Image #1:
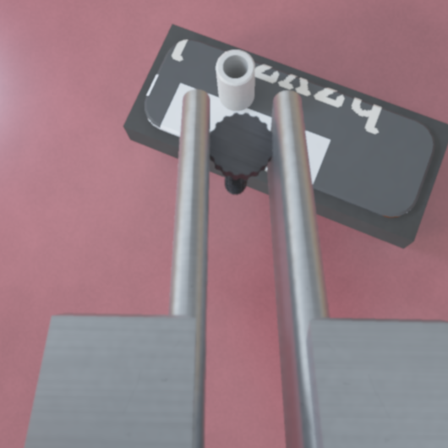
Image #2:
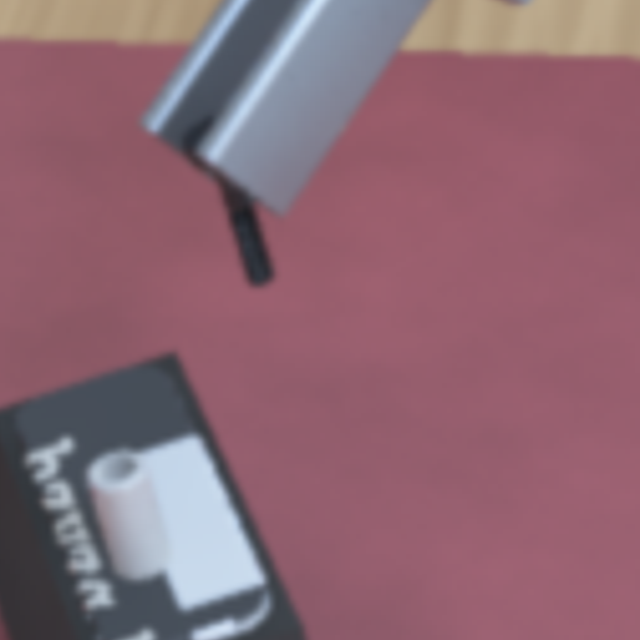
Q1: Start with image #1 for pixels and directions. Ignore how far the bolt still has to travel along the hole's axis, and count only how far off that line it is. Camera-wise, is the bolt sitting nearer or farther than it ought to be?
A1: nearer
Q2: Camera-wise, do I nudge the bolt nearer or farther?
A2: farther
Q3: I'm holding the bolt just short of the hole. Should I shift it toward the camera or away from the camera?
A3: I should shift it away from the camera.
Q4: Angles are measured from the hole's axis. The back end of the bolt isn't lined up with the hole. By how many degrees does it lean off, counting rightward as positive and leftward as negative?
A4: +3°
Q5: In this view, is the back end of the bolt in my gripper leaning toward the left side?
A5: No
